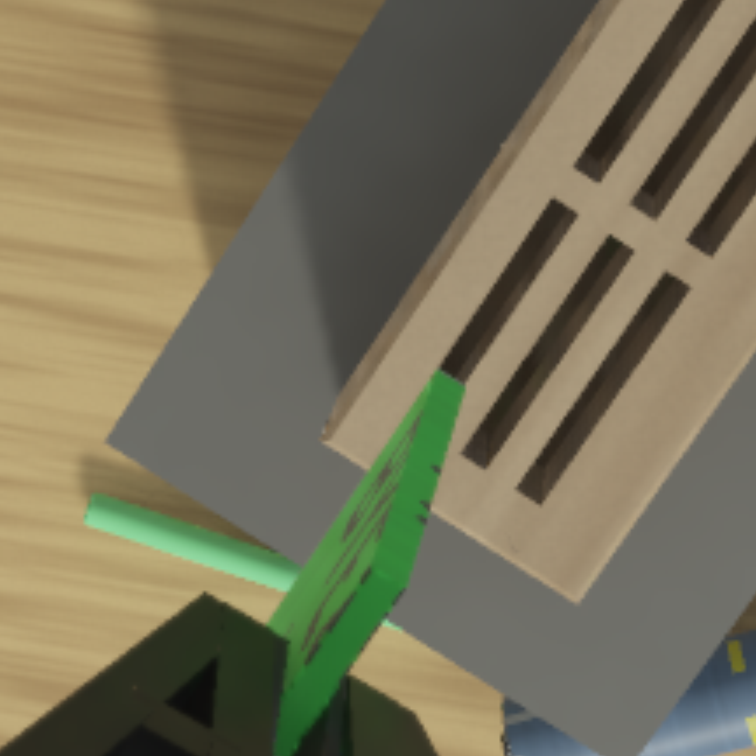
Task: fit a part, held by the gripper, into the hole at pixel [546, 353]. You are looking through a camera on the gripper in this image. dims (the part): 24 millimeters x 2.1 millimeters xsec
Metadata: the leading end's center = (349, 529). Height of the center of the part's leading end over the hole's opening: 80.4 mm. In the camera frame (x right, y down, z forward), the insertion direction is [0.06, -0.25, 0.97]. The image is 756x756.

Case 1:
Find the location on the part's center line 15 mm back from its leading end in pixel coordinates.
(313, 625)

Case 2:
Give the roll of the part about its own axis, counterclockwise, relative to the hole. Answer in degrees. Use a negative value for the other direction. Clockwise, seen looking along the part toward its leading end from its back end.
0

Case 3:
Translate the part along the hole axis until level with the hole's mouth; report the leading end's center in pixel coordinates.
(434, 269)

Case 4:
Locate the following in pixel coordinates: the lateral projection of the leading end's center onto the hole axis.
(514, 650)

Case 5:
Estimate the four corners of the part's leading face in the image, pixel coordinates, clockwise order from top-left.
(437, 366), (466, 385), (265, 684), (236, 666)

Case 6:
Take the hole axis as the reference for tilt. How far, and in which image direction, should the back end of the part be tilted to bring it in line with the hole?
2° to the right

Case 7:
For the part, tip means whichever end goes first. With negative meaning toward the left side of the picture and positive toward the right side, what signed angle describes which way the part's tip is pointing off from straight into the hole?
+2°

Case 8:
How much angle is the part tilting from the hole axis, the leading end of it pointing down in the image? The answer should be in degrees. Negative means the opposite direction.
-4

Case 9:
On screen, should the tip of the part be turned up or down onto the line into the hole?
down

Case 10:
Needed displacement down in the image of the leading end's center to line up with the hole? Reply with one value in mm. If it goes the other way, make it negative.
7.7

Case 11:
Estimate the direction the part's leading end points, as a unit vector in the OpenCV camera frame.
[0.10, -0.32, 0.94]

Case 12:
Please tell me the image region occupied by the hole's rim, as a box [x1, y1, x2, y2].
[459, 233, 635, 471]

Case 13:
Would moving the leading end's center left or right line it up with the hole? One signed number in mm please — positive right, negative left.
10.2

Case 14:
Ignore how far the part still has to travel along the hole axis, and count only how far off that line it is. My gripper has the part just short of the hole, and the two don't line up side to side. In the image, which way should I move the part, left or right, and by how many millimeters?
Right, 10.2 mm
